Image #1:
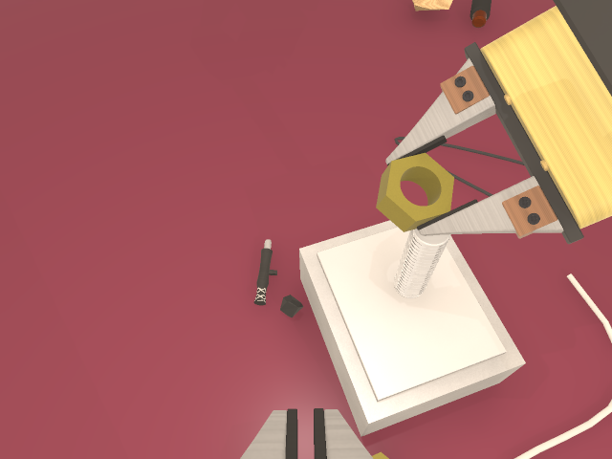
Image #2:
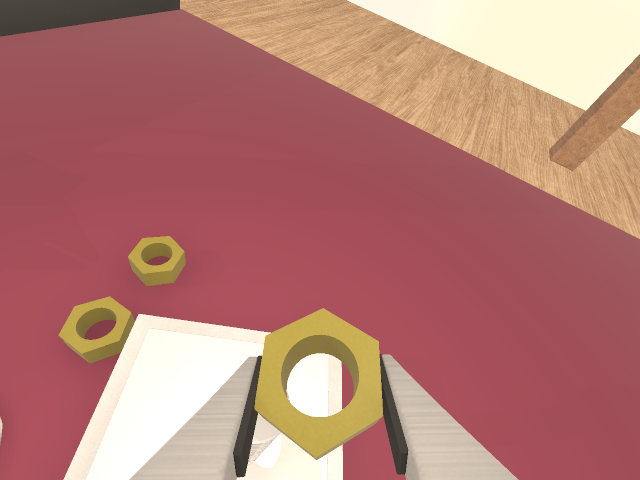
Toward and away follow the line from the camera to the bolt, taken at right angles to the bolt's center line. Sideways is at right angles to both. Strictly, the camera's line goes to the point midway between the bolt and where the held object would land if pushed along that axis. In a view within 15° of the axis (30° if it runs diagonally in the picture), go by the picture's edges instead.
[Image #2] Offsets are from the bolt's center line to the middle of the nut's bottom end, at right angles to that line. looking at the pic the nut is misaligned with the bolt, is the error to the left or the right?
to the right
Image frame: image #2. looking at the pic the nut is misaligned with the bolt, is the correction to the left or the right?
to the left
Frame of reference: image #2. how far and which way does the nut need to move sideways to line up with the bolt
17.6 mm left
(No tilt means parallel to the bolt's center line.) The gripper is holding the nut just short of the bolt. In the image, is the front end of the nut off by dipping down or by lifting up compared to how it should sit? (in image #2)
up
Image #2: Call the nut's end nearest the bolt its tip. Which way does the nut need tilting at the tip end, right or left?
Left
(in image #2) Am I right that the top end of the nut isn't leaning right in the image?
Yes
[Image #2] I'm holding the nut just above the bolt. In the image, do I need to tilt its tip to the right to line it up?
No
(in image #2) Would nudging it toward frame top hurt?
Yes
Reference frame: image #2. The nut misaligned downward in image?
No
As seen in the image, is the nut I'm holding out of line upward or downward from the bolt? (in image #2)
upward
